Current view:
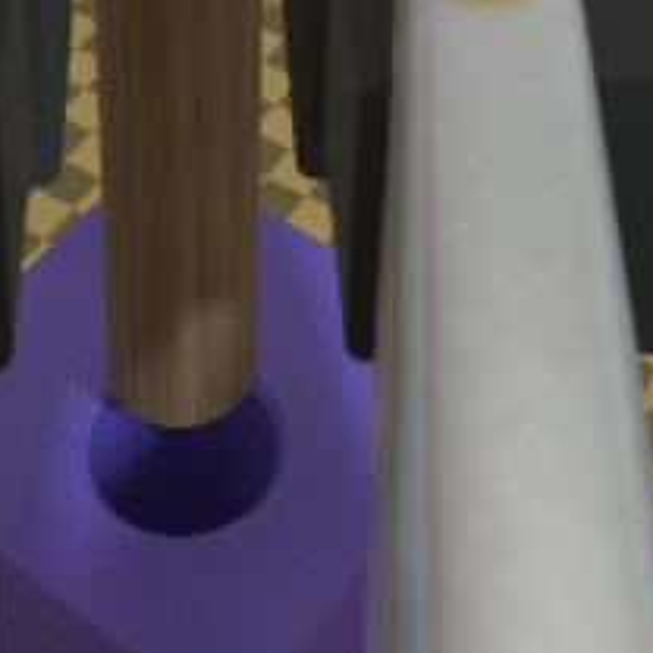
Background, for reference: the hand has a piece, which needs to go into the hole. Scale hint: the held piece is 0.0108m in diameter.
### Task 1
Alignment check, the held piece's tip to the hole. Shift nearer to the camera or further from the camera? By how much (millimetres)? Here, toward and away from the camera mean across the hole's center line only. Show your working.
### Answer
Tip at (182, 360), hole at (182, 440)
Gap along the axis ≈ 6.7 mm
Pushed straight in, it lands at (182, 423)
Its miss has a component of 17.2 px further from the camera
Scale that way ≈ 12.06 px/mm
Offset = 17.2 / 12.06 = 1.4 mm
Answer: nearer, 1.4 mm
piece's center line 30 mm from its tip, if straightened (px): (180, 38)
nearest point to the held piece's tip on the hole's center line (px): (182, 377)
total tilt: 0°
